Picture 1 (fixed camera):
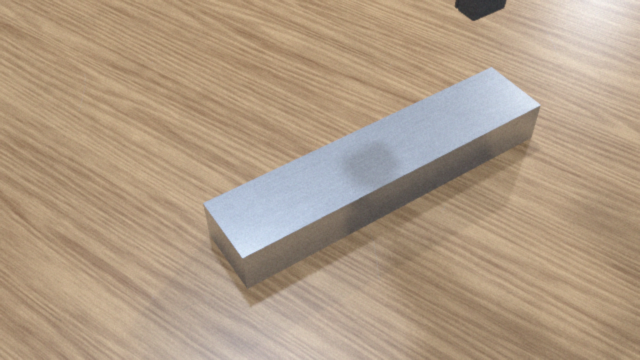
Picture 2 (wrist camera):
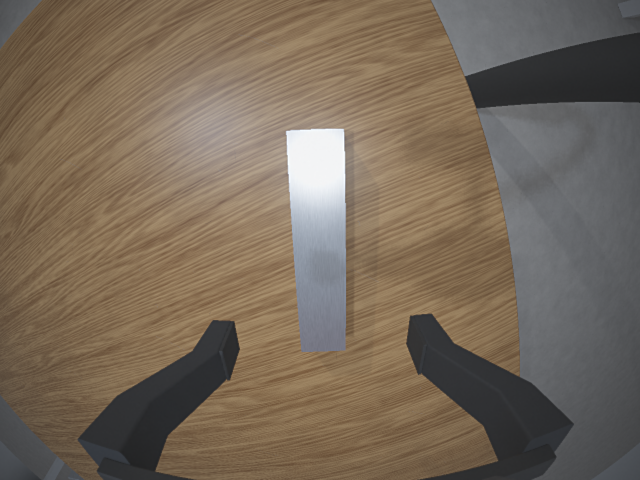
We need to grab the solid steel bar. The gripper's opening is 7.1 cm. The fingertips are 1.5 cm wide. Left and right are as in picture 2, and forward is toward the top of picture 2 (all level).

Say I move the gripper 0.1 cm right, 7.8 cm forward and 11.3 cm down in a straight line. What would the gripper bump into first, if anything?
Nothing
